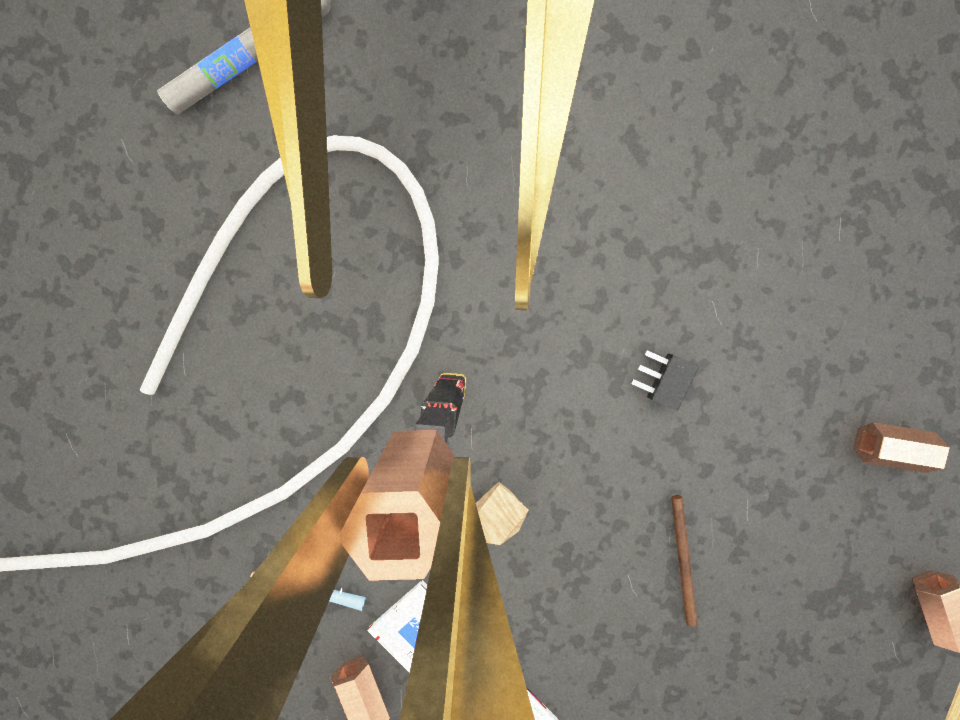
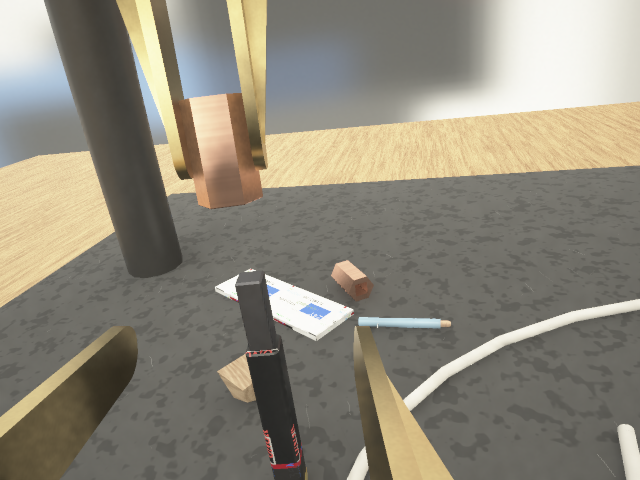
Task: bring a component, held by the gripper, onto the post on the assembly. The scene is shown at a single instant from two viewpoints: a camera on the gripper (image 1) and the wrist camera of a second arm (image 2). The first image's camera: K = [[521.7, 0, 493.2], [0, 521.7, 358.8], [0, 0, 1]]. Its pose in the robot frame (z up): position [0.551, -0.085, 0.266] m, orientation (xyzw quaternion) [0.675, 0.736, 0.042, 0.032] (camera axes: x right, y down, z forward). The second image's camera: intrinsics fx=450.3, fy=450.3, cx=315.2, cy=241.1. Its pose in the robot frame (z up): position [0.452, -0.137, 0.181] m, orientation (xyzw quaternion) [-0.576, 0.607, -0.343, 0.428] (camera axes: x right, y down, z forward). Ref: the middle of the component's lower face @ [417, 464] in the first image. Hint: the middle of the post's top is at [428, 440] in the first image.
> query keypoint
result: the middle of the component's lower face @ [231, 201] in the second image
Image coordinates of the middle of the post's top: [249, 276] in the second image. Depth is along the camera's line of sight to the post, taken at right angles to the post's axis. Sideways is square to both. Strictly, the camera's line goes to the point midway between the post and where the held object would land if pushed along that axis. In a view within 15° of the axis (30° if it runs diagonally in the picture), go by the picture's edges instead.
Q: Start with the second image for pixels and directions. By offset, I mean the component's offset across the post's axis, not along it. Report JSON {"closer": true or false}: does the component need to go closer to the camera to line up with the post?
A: {"closer": false}

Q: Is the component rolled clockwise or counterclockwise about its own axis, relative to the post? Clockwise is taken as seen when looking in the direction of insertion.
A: Counterclockwise

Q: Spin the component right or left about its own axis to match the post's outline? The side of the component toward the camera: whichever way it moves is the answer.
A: Left

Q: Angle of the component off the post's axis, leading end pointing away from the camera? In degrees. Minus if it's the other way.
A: -6

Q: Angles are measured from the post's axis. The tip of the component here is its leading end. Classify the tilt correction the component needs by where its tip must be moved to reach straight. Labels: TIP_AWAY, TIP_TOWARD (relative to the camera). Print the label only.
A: TIP_AWAY
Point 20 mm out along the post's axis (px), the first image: [420, 460]
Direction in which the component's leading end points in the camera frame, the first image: [0.00, -0.22, 0.98]
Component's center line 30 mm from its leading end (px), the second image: [214, 107]
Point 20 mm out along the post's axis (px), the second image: [238, 225]
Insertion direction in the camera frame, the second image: [0.12, 0.91, 0.40]
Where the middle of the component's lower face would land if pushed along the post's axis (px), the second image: [247, 279]
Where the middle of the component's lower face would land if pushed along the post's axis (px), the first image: [430, 435]

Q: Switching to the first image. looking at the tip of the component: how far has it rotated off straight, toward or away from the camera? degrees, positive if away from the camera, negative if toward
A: -6°

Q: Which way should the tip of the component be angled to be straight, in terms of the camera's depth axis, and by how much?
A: Away from the camera, 6°
